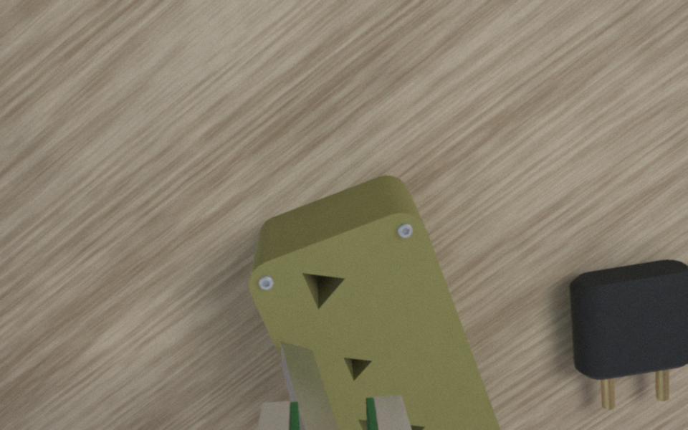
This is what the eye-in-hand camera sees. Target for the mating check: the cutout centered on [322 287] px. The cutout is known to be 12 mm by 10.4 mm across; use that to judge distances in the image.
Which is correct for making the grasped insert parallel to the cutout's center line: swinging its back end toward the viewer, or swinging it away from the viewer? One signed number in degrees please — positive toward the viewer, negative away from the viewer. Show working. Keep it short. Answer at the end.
Tip at (291, 353)
20 mm back along its center line: (306, 405)
If it were straight, that would be at (289, 394)
The difference has a component of 12.7 px away from the viewer
At about 3.56 px/mm, that's 12.7 / 3.56 = 3.6 mm
Its back end leans asin(3.6 / 20) = 10° that way, so its tip points toward the viewer
So: +10

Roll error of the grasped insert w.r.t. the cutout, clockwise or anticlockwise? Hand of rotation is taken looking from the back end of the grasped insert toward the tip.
Clockwise

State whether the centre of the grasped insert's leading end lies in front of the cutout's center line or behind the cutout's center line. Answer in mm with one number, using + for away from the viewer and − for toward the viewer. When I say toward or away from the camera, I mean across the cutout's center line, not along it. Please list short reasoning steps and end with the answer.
Tip at (291, 353), cutout at (322, 287)
Gap along the axis ≈ 11.8 mm
Pushed straight in, it lands at (292, 332)
Its miss has a component of 45.6 px away from the viewer
Scale that way ≈ 3.23 px/mm
Offset = 45.6 / 3.23 = 14.1 mm
So: +14.1
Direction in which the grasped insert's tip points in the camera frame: [-0.25, -0.48, 0.84]
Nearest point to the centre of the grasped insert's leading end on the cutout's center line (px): (322, 305)
